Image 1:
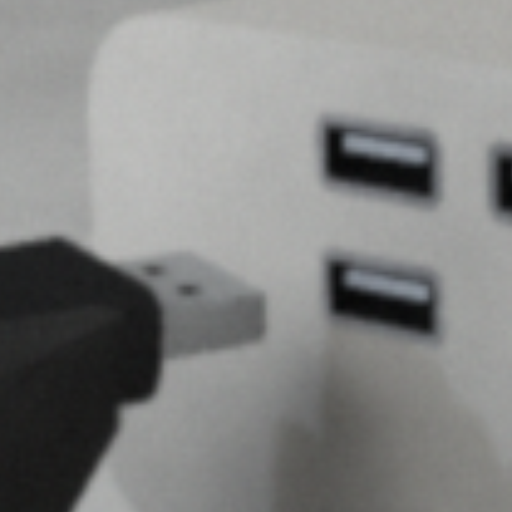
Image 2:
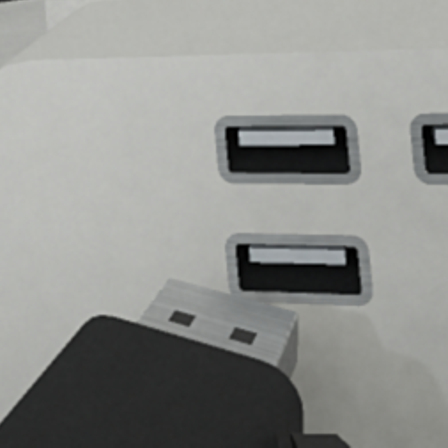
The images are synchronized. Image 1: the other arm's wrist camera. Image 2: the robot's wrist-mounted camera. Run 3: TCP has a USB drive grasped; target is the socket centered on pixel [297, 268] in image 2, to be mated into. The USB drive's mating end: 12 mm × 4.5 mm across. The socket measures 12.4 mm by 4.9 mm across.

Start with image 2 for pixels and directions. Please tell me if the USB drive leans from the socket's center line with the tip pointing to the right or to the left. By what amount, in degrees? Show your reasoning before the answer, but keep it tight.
Tip at [231, 318]
10 mm back along its center line: [194, 385]
If it were straight, that would be at [218, 389]
The difference has a component of 24.9 px to the left
At about 13.16 px/mm, that's 24.9 / 13.16 = 1.9 mm
Its rear end leans asin(1.9 / 10) = 11° that way, so its tip points to the right
Final answer: 11° right
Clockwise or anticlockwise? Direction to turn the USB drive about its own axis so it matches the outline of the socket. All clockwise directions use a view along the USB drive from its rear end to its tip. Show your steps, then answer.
Across its tip, its midline runs from [168, 300] to [298, 337]
Matched to the socket, that would run from [168, 308] to [298, 328]
So it's rolled about 7° clockwise
Final answer: anticlockwise
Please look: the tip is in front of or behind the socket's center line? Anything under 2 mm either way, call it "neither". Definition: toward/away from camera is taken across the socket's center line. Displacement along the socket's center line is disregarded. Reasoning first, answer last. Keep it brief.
Image 2: tip at [231, 318], socket at [297, 268]
Image 1: tip at [226, 294], socket at [381, 297]
Let g be the gap along the axis, d the offset away from image 2's camera, and s the offset to the right in image 2
s ≈ -5.6 mm
In image 2 it looks 4.8 mm out along the axis: 0.44 g + 0.89 d + 0.05 s = 4.8
In image 1 it looks 12.4 mm out along the axis: 0.7 g + 0.39 d - 0.6 s = 12.4
Solving: g = 13.4 mm, d = -0.9 mm
Final answer: neither
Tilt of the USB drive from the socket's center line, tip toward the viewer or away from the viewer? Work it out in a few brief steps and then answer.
Tip at [231, 318]
10 mm back along its center line: [194, 385]
If it were straight, that would be at [218, 389]
The difference has a component of 3.5 px away from the viewer
At about 12.76 px/mm, that's 3.5 / 12.76 = 0.3 mm
Its rear end leans asin(0.3 / 10) = 2° that way, so its tip points toward the viewer
Final answer: toward
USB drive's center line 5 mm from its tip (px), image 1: [177, 303]
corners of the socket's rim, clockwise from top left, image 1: [328, 258], [434, 280], [435, 336], [329, 313]
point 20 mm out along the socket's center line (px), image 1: [217, 345]
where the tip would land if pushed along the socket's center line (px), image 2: [244, 246]
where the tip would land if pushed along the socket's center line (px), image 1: [336, 263]
